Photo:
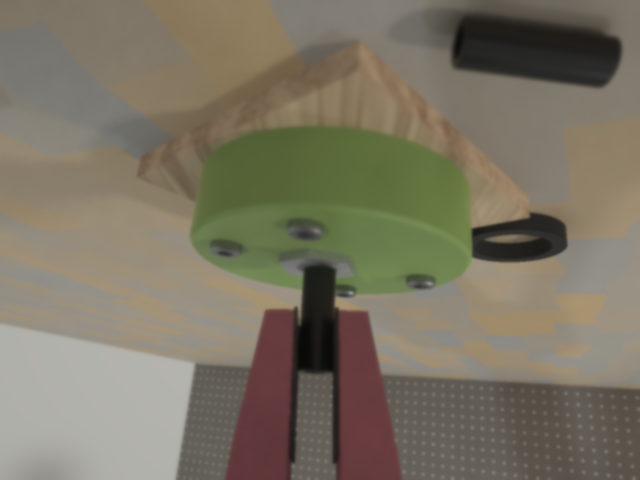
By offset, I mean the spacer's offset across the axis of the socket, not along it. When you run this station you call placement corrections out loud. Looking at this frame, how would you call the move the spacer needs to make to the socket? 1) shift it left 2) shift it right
1

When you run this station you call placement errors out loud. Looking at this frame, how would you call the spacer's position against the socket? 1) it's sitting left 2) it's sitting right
2

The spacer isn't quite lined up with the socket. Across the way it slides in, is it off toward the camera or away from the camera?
toward

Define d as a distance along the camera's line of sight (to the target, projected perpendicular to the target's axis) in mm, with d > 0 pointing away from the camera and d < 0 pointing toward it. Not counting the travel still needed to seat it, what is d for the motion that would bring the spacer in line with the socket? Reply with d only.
3.9

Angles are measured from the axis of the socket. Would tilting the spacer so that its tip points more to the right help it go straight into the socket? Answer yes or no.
yes

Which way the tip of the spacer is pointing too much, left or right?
It points too much to the left.

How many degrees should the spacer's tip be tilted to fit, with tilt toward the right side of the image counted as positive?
2°
